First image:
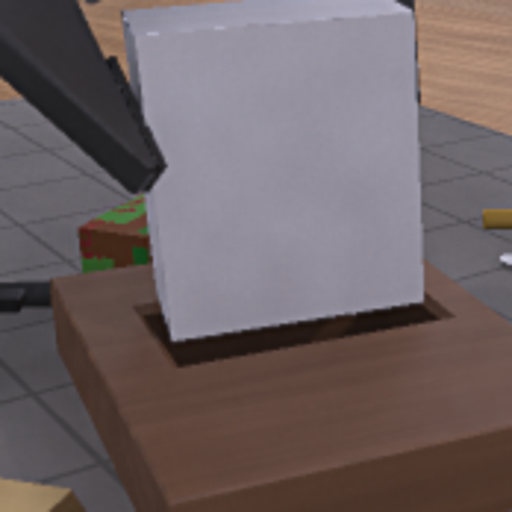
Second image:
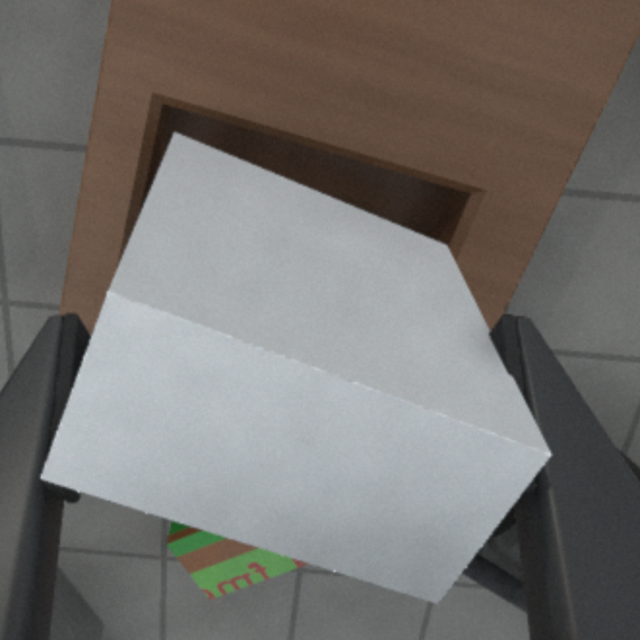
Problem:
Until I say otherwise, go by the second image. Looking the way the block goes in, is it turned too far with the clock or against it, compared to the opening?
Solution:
With it
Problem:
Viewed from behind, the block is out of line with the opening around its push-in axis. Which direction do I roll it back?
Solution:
Counterclockwise
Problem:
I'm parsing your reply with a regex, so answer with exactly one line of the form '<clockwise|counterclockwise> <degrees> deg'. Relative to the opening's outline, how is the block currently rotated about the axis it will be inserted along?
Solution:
clockwise 7 deg
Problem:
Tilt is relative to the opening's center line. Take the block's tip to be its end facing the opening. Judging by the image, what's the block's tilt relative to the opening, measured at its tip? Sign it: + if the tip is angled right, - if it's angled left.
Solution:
-2°
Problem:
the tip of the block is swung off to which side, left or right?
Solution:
left
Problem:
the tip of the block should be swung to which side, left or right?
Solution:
right
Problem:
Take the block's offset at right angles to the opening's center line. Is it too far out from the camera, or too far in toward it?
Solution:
Too far out from the camera, 4.3 mm.
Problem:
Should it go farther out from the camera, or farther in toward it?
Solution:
Farther in toward the camera, 4.3 mm.
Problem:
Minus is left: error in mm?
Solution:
-1.6 mm
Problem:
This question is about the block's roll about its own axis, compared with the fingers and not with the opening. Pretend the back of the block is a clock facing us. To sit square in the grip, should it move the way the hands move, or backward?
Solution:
It should move backward, 23°.
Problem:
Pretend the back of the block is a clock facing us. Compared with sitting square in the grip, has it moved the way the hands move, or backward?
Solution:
It has moved the way the hands move, 23°.
